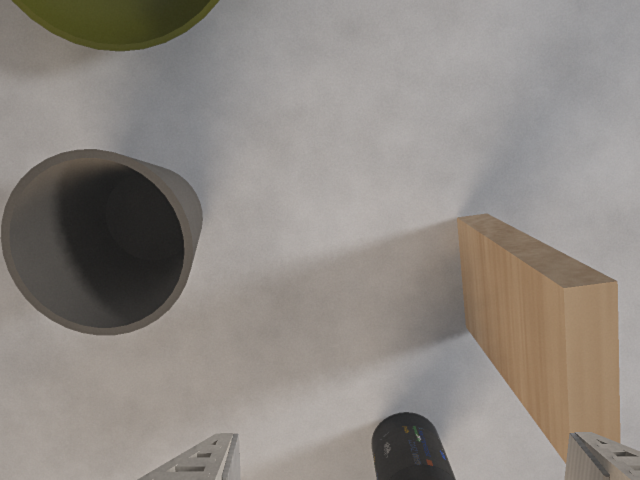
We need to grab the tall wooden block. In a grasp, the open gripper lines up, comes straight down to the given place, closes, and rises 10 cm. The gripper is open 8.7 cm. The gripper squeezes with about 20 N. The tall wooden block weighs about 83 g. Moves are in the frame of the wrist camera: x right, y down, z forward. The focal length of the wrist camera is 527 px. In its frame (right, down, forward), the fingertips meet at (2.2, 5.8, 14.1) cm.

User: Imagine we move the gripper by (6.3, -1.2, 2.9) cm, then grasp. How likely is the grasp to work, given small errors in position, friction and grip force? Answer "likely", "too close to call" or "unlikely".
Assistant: too close to call
